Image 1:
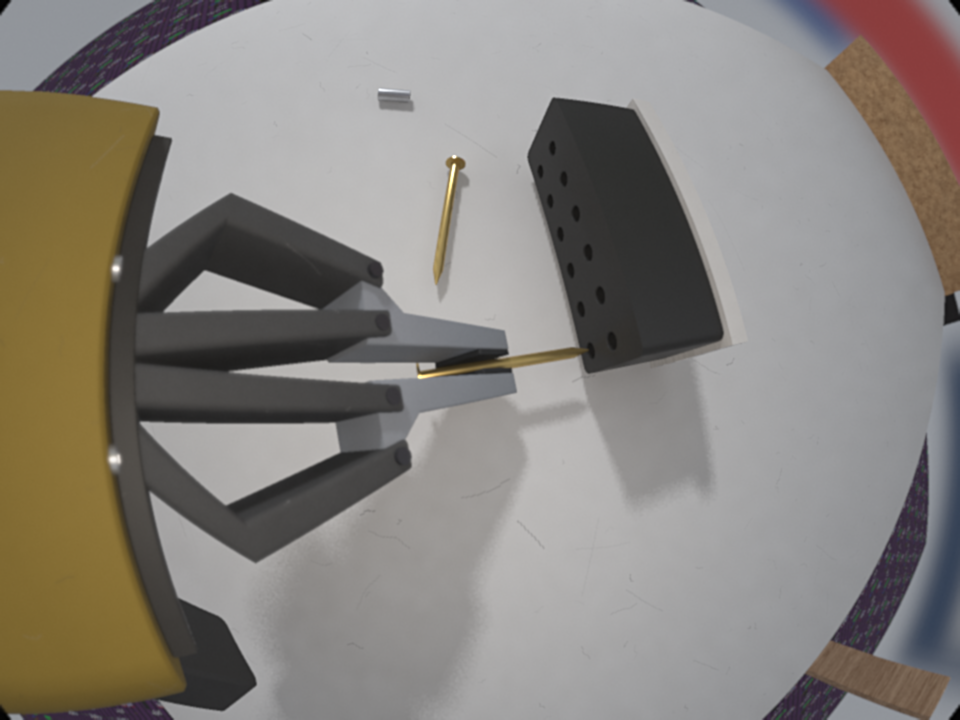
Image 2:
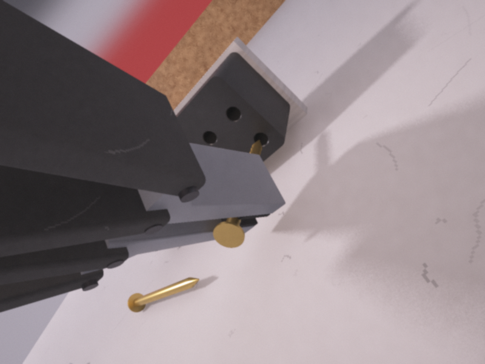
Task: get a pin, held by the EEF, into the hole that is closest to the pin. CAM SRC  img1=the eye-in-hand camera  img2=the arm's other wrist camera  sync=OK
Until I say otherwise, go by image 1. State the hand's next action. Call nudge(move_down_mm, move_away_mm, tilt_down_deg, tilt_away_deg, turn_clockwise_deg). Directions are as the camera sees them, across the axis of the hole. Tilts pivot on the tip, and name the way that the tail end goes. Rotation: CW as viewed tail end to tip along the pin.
nudge(0.5, 0.6, 0, 1, 0)
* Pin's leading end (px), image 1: (587, 350)
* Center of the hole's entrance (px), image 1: (590, 350)
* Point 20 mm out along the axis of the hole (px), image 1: (548, 357)
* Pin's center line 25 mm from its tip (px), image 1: (534, 358)
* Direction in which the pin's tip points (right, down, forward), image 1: [0.97, -0.15, 0.20]
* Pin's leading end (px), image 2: (259, 140)
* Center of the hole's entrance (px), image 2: (261, 139)
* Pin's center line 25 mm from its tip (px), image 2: (251, 165)
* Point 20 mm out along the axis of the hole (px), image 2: (255, 159)
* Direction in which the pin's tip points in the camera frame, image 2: [0.18, -0.55, 0.81]
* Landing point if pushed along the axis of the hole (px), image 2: (259, 139)
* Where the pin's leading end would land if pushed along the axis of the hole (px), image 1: (590, 349)
